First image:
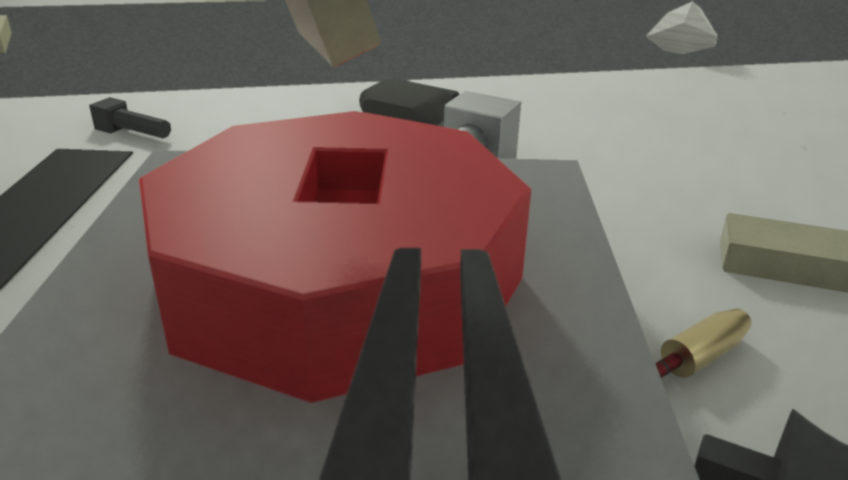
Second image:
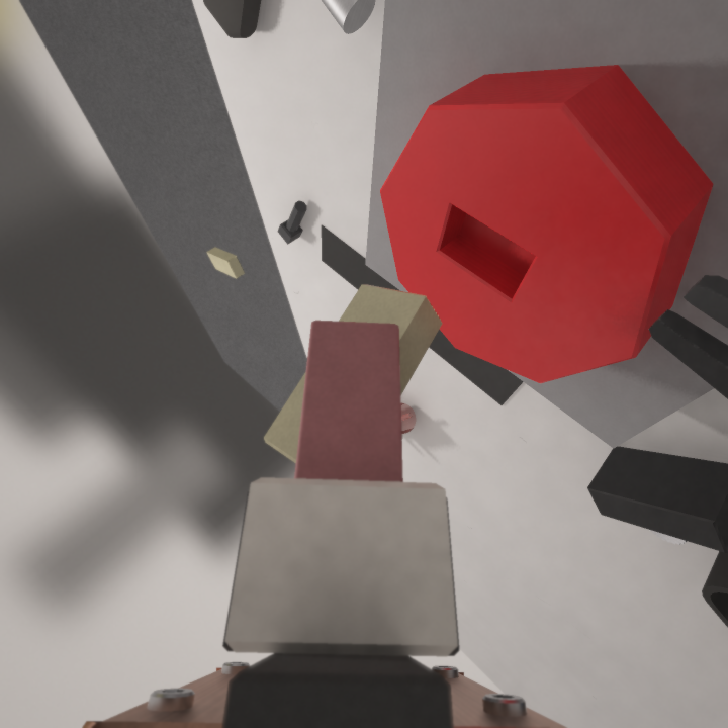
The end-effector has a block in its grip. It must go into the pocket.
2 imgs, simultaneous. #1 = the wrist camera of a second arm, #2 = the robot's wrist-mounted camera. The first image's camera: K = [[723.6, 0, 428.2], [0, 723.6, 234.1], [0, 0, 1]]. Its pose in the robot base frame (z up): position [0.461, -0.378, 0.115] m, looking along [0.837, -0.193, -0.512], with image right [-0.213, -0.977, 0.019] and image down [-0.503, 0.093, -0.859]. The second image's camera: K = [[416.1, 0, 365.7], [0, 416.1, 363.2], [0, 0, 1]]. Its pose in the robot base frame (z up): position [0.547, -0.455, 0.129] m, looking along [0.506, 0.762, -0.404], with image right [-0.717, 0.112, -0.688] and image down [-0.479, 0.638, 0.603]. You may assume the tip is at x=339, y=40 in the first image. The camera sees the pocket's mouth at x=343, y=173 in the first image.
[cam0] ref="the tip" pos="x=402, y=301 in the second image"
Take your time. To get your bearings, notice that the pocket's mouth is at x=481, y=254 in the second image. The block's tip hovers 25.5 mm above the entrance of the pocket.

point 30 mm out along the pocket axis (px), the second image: x=403, y=321
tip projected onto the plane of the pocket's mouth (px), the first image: x=344, y=164
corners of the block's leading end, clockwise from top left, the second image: x=366, y=284, x=425, y=295, x=440, y=318, x=382, y=305
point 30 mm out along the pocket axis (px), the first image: x=337, y=21
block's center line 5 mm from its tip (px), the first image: x=330, y=16
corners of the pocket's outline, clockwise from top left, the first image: x=315, y=148, x=385, y=149, x=376, y=202, x=295, y=200

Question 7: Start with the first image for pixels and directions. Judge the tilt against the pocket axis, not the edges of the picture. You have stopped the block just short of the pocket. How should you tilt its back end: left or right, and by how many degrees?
Right, 17°

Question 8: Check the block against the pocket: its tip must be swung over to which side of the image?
Left
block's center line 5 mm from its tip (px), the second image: x=391, y=318

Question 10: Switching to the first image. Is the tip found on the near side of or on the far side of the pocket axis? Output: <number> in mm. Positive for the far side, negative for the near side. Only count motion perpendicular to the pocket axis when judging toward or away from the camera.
4

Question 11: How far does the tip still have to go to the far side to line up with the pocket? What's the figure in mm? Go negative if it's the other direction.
-4
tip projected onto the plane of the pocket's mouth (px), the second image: x=468, y=246

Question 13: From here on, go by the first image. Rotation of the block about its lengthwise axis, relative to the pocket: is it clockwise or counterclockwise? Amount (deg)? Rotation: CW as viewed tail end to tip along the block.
counterclockwise, 27°

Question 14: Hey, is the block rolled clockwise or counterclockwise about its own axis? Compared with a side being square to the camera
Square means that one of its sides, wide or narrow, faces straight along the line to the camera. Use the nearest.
counterclockwise

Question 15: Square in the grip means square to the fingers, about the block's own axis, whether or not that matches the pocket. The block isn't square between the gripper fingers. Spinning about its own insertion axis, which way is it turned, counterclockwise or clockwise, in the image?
counterclockwise

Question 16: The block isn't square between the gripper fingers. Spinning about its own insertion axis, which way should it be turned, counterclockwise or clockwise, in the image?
clockwise

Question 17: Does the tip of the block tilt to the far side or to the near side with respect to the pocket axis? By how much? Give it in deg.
far side, 11°

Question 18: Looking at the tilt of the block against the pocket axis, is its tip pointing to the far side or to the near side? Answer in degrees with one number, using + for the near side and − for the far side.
-11
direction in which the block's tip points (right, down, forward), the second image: [0.51, -0.83, 0.22]
